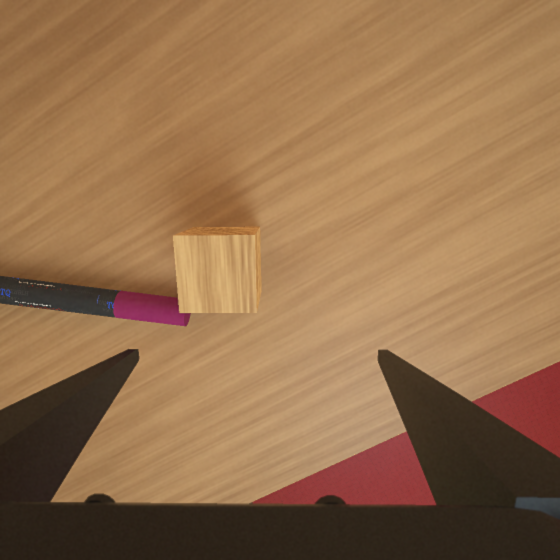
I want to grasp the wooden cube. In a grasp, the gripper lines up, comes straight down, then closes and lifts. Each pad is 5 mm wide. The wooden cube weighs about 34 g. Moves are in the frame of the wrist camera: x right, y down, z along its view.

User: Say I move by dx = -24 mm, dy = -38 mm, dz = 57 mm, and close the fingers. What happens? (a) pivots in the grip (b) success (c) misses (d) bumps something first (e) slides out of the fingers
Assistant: b
